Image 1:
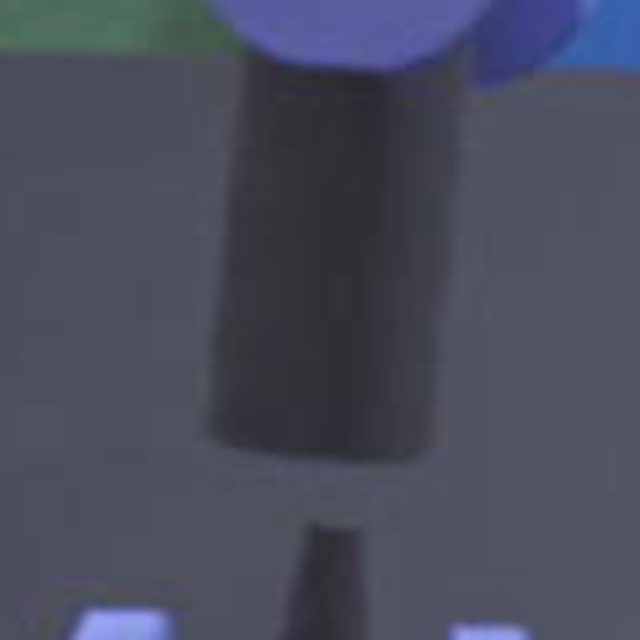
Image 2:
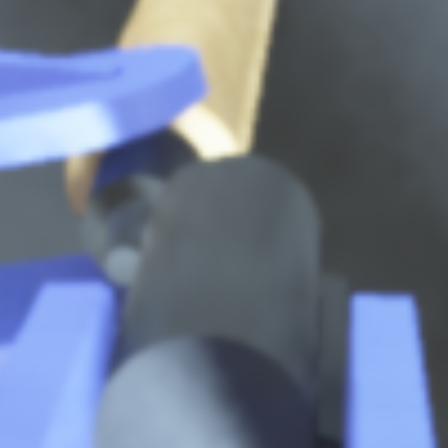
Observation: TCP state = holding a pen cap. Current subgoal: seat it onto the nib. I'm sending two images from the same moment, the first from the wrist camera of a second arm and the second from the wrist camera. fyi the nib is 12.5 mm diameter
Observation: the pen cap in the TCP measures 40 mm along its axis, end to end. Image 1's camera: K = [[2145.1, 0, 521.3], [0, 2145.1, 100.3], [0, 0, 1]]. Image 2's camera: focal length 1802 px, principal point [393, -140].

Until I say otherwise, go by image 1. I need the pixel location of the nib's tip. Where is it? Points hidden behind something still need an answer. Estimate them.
[335, 521]
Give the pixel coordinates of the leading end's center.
[317, 444]
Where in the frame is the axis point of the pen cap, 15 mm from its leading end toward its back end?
[339, 227]
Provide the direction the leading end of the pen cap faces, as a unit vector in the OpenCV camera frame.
[-0.10, 0.99, -0.03]
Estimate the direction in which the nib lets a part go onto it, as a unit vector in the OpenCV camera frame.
[-0.10, 1.00, -0.02]
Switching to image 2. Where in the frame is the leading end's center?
[234, 233]
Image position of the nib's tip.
[125, 266]
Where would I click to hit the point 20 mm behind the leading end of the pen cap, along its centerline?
[220, 323]
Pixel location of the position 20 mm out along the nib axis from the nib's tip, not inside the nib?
[95, 358]
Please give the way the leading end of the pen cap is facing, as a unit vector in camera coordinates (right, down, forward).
[-0.03, -0.17, 0.98]
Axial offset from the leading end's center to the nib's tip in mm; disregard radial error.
3 mm
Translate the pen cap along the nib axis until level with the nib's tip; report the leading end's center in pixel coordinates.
[236, 221]
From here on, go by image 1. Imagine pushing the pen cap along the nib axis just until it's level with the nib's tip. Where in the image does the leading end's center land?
[312, 489]
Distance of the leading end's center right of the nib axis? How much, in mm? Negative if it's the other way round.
-2
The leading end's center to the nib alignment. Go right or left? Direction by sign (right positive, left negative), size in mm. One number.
+2
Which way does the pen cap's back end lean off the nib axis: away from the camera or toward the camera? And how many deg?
0°
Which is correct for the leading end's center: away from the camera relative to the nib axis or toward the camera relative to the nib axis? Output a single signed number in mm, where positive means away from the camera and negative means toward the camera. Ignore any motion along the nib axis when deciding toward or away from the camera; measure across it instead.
+12
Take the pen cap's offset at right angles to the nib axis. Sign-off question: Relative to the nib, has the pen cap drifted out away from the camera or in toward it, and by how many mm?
Out away from the camera, 12 mm
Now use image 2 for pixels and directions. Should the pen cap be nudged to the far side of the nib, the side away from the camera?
Yes
